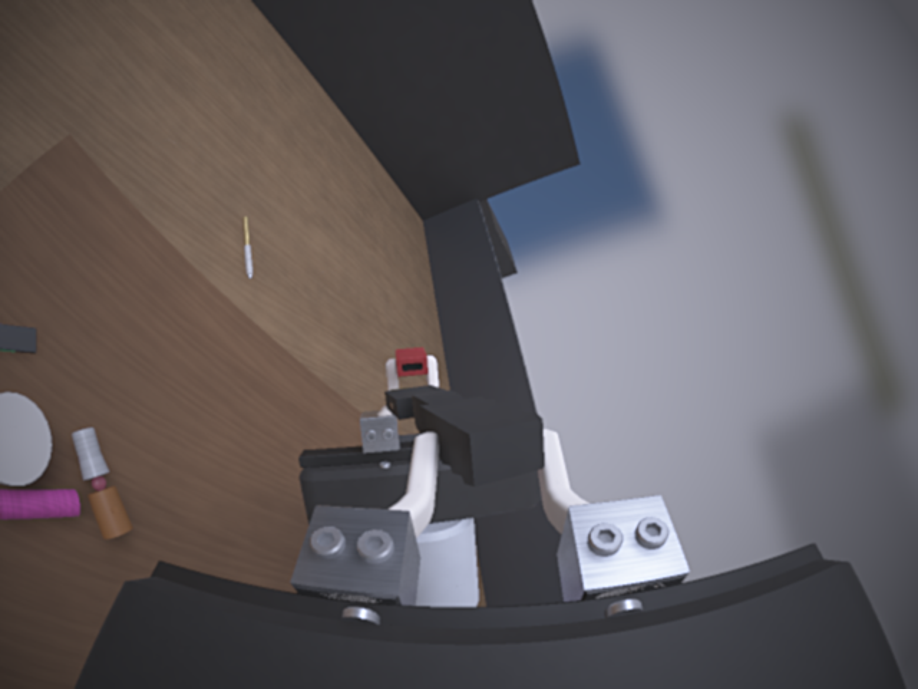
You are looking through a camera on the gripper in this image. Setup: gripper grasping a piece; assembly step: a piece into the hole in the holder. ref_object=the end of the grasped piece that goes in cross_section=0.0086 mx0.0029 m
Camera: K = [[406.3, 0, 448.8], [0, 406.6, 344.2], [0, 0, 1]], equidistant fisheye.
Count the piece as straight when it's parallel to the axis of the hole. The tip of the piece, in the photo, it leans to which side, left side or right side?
left
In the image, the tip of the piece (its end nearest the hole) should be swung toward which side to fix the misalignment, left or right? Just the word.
right
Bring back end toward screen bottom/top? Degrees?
Toward screen bottom, 9°
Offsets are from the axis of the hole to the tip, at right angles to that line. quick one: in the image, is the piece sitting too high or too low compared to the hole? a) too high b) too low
b
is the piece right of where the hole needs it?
no
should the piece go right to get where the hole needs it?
yes
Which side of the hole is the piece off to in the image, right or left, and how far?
Left, 6.0 mm
